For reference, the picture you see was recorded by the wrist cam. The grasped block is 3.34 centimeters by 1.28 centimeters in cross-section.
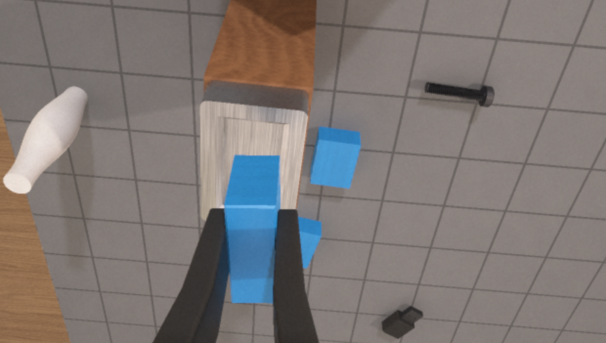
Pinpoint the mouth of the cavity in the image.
(250, 170)
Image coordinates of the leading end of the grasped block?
(259, 201)
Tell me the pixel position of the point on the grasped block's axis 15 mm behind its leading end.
(255, 234)
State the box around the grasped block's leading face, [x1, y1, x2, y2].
[236, 155, 279, 243]
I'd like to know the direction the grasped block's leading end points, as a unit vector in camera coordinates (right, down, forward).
[0.02, -0.49, 0.87]
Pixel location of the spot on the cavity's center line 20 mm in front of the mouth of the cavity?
(243, 209)
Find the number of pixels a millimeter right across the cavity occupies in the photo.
2.8
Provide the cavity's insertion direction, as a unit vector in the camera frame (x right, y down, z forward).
[0.05, -0.59, 0.80]
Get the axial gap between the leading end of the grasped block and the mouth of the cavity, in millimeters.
32
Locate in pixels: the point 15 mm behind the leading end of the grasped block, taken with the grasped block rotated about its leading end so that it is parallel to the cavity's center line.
(253, 239)
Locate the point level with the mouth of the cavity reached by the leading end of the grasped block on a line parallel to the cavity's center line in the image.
(268, 137)
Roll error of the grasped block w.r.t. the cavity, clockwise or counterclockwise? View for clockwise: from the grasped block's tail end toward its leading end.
counterclockwise
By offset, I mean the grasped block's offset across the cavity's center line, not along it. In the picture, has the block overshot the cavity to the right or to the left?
It has overshot to the right.
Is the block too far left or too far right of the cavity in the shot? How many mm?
Right, 4 mm
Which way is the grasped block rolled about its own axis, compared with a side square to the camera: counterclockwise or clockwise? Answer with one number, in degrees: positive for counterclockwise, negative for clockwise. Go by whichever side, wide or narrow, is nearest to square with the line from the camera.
7
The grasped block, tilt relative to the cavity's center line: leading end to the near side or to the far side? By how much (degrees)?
7 degrees to the far side
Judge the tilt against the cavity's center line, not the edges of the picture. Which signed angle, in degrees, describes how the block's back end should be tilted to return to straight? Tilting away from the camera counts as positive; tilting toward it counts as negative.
+7°
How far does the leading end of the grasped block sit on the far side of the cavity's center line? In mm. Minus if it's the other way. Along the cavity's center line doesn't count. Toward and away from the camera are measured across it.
-16
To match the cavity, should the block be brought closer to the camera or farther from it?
Farther
